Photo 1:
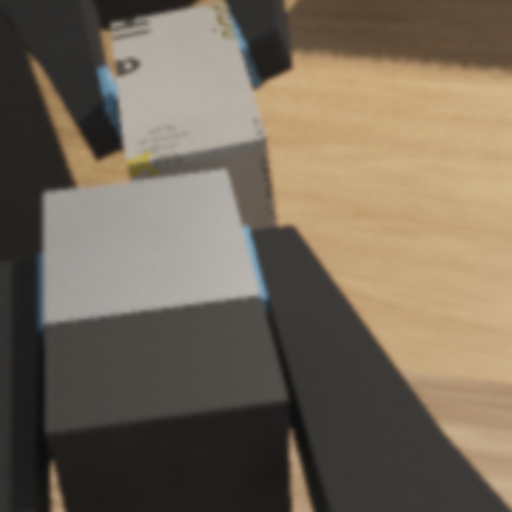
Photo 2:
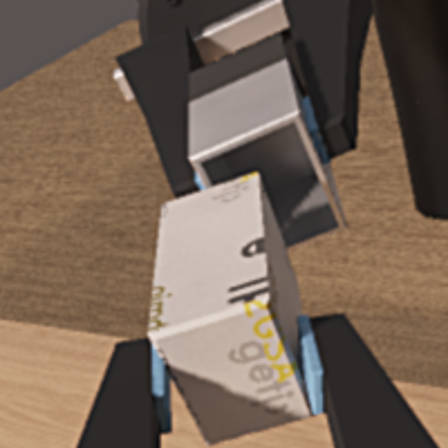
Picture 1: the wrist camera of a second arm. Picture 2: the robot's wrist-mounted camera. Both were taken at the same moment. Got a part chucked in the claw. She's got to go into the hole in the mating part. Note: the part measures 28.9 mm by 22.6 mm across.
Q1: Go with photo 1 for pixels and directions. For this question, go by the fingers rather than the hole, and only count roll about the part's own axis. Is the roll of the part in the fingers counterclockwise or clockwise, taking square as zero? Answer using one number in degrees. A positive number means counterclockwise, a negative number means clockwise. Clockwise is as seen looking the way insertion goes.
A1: 14
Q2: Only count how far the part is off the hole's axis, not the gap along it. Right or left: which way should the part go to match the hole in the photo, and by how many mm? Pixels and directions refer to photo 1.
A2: Left, 11.3 mm
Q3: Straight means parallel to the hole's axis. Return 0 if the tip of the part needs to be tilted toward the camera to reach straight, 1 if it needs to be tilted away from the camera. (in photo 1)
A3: 0
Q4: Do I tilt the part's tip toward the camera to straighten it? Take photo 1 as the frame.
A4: Yes.
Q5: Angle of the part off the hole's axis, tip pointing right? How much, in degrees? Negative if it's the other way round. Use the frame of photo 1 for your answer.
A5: -1
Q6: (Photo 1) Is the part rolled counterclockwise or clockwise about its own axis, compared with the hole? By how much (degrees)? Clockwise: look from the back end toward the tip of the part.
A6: Clockwise, 4°
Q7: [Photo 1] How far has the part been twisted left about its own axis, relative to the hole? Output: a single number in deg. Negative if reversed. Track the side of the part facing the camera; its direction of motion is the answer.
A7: 4
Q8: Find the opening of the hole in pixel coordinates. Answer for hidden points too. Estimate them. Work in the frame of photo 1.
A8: (147, 271)
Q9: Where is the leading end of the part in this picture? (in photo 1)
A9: (210, 227)
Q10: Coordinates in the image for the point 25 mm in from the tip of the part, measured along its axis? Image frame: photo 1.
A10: (194, 148)
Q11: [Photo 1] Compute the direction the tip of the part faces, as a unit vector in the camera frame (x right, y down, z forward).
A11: [0.11, 0.66, -0.74]
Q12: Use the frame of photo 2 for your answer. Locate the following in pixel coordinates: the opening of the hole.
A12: (272, 195)
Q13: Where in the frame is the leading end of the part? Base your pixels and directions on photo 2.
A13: (232, 240)
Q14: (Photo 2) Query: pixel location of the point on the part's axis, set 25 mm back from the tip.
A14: (233, 299)
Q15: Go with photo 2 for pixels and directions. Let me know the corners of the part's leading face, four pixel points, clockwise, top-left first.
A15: (168, 204), (254, 175), (292, 274), (211, 300)
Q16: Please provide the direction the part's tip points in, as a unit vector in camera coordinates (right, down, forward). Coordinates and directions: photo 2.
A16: [-0.05, -0.62, 0.79]
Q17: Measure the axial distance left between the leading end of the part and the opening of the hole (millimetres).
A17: 11.2 mm
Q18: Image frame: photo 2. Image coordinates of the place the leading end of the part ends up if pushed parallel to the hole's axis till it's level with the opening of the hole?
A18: (230, 216)
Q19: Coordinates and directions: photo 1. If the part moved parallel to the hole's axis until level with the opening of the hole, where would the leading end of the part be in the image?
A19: (219, 265)
